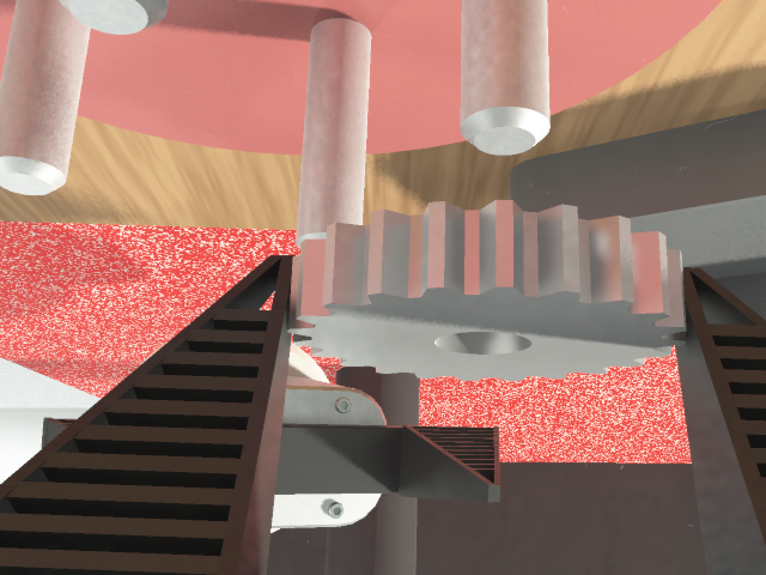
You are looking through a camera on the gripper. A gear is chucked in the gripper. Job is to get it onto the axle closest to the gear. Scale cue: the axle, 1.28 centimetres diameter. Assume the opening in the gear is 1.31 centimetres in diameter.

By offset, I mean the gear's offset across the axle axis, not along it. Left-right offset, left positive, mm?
3.0 mm
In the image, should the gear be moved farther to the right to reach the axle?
Yes
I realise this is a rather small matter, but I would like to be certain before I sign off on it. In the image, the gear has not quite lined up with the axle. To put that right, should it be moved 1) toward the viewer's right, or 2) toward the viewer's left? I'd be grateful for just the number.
1
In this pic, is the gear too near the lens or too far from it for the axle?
Too far
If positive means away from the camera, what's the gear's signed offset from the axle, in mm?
+1.1 mm
